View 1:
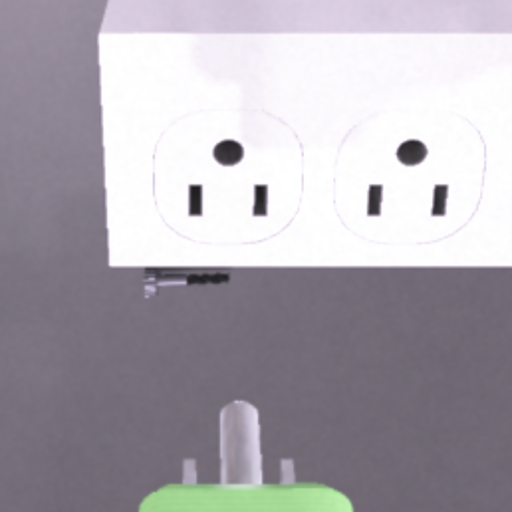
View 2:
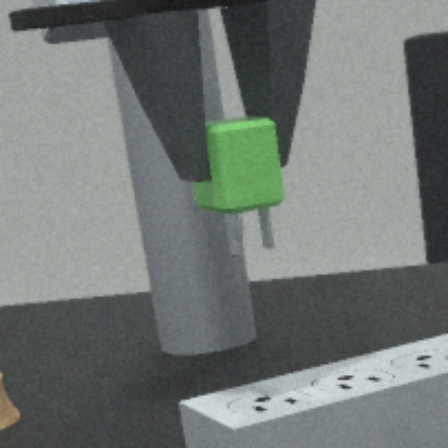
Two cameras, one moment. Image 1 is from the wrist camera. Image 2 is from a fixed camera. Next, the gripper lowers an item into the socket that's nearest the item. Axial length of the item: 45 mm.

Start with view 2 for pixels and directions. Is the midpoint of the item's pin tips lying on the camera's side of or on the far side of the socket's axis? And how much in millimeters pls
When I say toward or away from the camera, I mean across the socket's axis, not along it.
0.0 mm

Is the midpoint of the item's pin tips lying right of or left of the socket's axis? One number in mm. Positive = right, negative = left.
0.0

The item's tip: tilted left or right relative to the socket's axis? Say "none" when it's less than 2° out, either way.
none

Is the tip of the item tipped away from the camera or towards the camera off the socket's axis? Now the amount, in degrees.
0°
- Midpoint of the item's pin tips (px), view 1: (238, 445)
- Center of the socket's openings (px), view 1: (228, 178)
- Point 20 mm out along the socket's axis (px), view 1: (230, 251)
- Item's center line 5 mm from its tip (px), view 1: (239, 482)
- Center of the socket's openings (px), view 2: (269, 402)
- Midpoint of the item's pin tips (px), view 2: (246, 250)
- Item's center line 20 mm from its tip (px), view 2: (238, 194)
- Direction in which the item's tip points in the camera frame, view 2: [0.12, 0.94, 0.32]
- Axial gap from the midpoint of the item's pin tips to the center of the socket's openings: 56.0 mm
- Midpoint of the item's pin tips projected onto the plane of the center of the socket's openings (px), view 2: (269, 402)
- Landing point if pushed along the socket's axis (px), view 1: (228, 178)
